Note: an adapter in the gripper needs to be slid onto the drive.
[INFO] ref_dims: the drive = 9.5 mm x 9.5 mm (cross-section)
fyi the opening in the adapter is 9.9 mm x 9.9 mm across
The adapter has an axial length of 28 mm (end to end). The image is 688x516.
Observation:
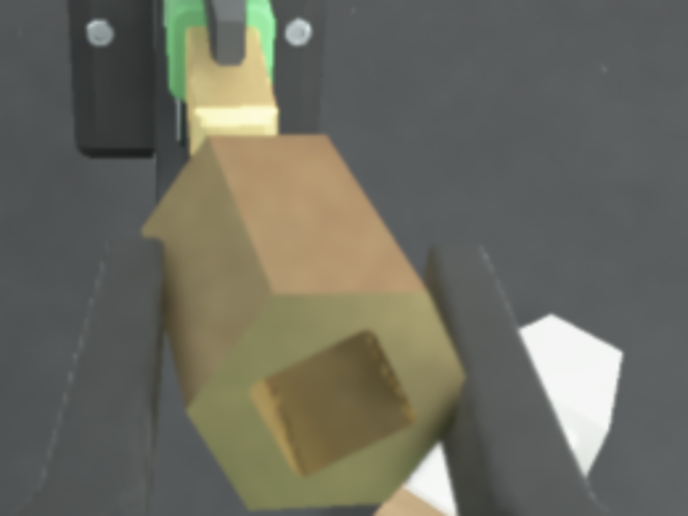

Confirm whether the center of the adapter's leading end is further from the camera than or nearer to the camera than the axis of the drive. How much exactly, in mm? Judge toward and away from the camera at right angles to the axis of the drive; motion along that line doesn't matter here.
Nearer, 4 mm
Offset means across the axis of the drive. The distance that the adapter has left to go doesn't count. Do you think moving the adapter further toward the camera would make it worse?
Yes
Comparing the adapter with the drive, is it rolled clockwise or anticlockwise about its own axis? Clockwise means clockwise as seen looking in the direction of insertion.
Anticlockwise
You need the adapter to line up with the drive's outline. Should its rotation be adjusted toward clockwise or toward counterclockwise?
It should be adjusted toward clockwise.
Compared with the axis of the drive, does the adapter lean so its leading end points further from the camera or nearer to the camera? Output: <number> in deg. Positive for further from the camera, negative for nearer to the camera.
2.0
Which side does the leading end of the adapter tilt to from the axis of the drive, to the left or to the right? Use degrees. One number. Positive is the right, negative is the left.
-6.9
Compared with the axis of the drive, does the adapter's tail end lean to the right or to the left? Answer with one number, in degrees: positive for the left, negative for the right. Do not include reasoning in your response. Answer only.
-6.9
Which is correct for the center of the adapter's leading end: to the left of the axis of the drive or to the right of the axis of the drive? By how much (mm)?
Right, 1 mm
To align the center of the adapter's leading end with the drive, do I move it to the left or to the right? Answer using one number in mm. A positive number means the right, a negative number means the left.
-1
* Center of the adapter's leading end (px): [256, 227]
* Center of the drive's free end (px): [235, 151]
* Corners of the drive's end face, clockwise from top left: [201, 120], [271, 119], [268, 181], [200, 182]
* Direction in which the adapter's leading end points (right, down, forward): [-0.17, -0.48, 0.86]
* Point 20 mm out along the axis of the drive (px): [249, 242]
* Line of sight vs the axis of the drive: 27.0°
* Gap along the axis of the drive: 25 mm
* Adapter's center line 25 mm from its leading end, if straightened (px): [284, 395]
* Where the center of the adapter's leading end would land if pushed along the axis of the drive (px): [238, 115]
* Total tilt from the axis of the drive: 7.2°
